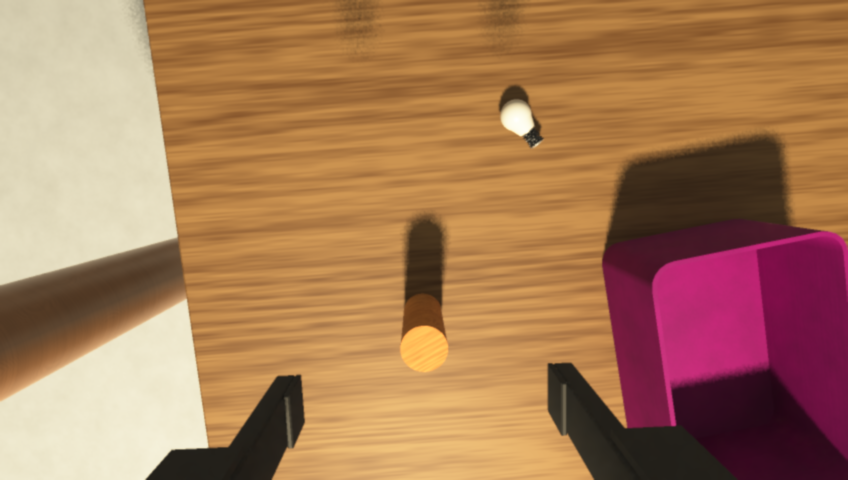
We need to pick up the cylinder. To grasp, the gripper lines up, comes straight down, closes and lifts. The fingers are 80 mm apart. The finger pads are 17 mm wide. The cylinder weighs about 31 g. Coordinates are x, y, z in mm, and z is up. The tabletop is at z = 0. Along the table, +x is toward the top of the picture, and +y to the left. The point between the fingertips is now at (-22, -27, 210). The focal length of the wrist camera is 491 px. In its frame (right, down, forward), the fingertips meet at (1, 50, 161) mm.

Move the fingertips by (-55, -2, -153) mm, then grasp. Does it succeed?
No

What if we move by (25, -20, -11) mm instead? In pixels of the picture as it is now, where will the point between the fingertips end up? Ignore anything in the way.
(483, 310)

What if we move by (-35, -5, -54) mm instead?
(434, 412)
